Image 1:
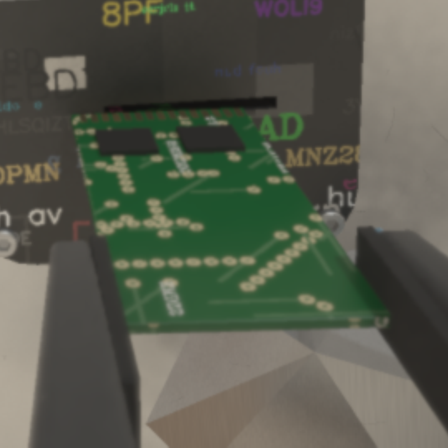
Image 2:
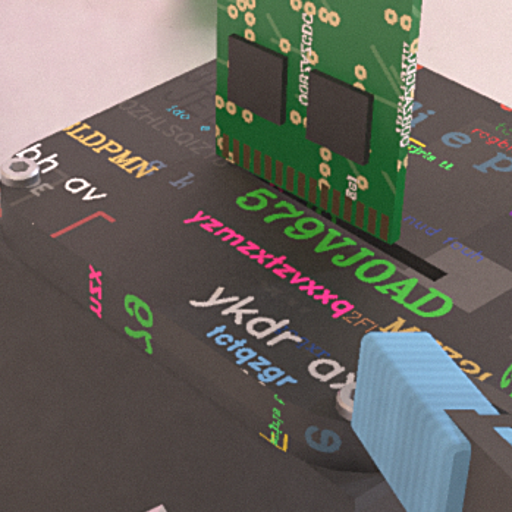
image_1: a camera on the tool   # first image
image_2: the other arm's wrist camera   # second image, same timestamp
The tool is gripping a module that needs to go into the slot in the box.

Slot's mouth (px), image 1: (190, 107)
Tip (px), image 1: (156, 115)
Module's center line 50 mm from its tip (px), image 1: (221, 254)
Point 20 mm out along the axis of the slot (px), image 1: (221, 150)
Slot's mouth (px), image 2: (343, 220)
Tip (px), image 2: (302, 195)
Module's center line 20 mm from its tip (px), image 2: (309, 57)
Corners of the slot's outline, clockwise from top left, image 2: (247, 172), (261, 166), (448, 273), (434, 282)
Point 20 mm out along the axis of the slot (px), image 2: (359, 84)
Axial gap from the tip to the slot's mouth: 1 mm
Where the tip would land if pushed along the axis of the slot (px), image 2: (302, 201)
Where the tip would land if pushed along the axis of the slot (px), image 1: (155, 113)
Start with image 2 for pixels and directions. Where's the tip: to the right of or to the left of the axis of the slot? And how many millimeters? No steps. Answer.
Left, 5 mm
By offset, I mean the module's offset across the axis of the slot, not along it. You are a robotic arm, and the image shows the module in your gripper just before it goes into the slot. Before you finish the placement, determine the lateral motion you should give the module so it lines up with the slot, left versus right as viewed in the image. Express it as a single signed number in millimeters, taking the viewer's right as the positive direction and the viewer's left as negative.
+5 mm
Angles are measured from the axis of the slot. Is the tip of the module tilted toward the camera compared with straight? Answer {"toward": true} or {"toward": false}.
{"toward": true}
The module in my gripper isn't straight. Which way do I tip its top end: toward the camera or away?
Toward the camera.
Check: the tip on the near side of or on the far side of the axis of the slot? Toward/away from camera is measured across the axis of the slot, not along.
Far side
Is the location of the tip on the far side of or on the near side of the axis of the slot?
Far side
